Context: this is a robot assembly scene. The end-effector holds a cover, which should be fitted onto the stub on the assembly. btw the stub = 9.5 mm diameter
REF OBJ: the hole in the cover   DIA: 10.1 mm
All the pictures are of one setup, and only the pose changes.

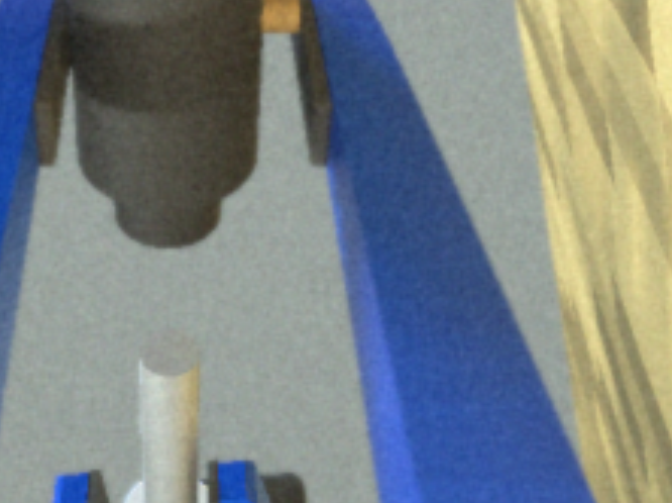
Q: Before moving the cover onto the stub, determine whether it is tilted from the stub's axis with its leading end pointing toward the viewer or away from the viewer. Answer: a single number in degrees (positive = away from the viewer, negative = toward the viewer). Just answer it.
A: 0.0
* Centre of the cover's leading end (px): (168, 212)
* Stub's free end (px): (169, 352)

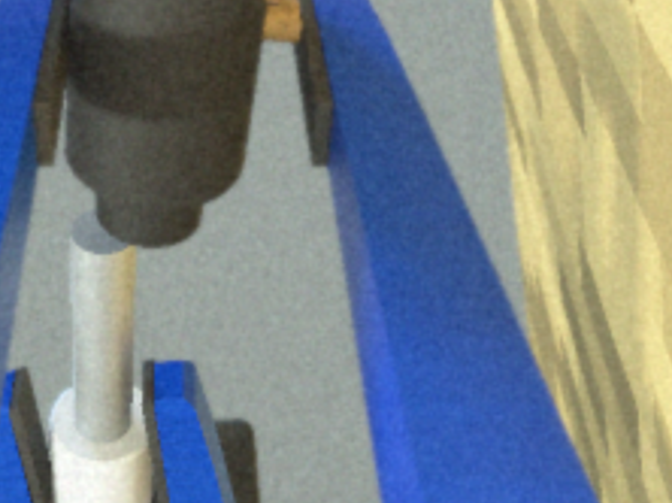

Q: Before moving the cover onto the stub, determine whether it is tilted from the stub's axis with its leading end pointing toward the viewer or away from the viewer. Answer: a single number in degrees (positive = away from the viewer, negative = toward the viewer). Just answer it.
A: +0.1
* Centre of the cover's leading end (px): (148, 211)
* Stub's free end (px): (103, 231)

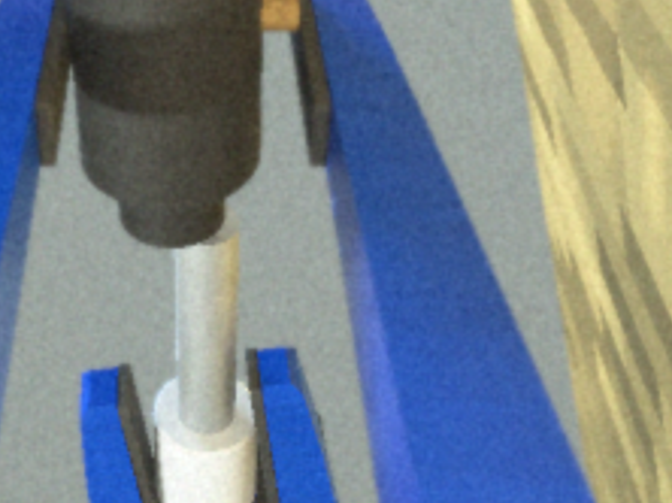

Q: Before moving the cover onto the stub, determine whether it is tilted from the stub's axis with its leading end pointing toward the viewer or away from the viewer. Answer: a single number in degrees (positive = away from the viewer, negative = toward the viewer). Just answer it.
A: 0.0
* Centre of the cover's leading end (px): (172, 212)
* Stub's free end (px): (207, 221)

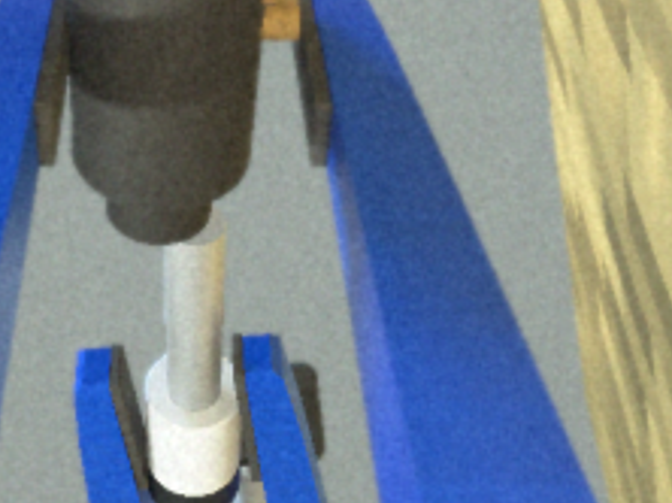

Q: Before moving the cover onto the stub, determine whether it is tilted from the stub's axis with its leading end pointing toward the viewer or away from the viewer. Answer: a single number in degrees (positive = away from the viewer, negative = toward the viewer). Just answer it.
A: -1.4
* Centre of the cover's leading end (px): (158, 207)
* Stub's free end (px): (195, 222)

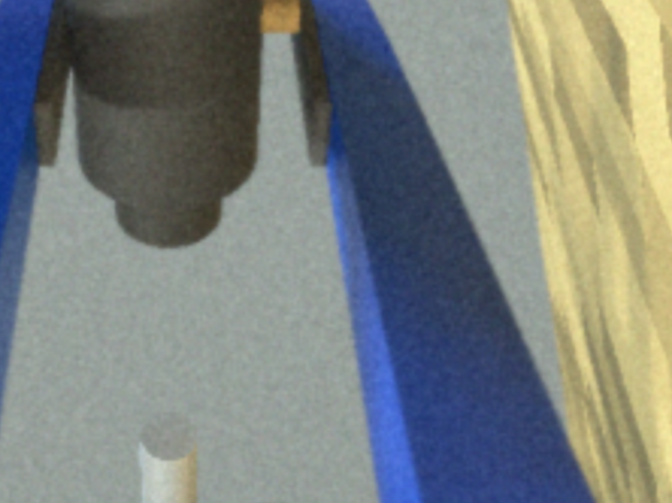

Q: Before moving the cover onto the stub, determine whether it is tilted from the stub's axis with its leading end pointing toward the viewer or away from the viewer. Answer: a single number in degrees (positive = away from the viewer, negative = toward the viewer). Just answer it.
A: -0.3
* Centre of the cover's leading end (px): (168, 211)
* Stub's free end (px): (168, 435)

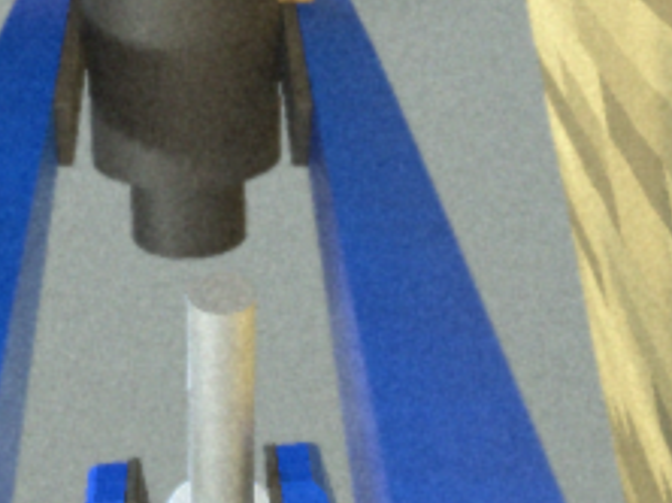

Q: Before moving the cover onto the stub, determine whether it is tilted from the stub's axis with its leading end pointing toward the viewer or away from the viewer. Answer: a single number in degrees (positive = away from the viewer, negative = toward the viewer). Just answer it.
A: -10.6
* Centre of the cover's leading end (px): (189, 235)
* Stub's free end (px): (221, 292)
